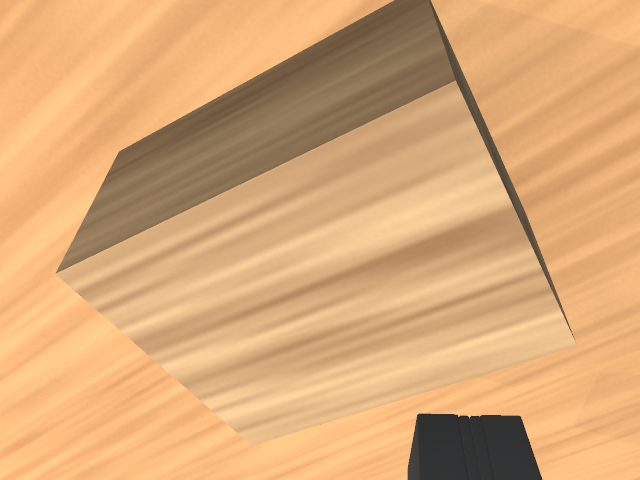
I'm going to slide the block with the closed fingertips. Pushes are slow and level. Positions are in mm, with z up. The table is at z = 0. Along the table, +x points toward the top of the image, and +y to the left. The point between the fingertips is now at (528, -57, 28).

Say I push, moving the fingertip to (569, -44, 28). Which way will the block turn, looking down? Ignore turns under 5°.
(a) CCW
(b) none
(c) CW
a
